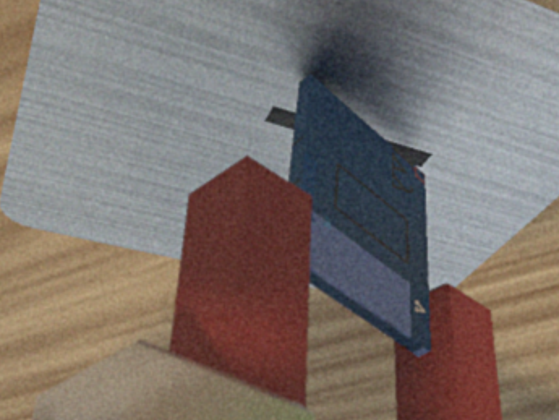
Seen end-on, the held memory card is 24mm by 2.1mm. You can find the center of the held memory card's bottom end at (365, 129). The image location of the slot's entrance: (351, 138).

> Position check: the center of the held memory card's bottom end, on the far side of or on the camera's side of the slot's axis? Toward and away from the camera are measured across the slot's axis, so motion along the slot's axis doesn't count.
Camera's side

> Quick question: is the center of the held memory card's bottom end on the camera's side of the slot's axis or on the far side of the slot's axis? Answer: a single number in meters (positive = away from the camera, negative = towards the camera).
-0.0041

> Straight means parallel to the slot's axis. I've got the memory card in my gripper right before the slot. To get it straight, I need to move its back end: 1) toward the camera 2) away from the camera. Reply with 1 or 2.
2

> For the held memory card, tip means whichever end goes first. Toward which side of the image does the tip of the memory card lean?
Right

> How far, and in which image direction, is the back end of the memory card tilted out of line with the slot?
3° to the left

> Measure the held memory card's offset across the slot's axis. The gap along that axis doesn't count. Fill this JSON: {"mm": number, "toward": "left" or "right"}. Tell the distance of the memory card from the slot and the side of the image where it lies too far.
{"mm": 2.1, "toward": "right"}

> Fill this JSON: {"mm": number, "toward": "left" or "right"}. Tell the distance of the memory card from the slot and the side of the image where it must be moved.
{"mm": 2.1, "toward": "left"}

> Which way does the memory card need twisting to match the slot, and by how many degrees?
Counterclockwise, 22°
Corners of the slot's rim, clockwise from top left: (273, 105), (432, 153), (421, 167), (264, 121)
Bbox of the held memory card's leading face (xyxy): [299, 72, 425, 180]
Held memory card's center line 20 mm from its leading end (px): (362, 235)
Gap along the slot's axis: 0.0020 m
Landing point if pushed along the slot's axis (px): (365, 119)
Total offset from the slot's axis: 0.0046 m
